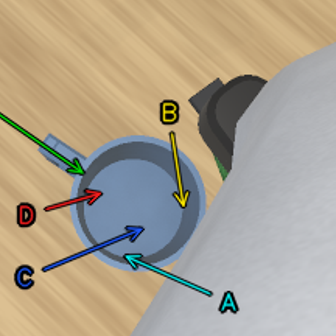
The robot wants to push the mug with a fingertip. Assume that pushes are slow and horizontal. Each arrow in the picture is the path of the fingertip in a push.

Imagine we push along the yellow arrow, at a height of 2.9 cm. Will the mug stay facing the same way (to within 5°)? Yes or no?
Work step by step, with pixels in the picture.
The push goes from [171, 133] to [183, 205].
In the picture, it goes mostly down.
The center of mass is at [126, 200].
The push's line passes right of the center of mass.
Pushing down, right of the center of mass, turns it clockwise.
Answer: No
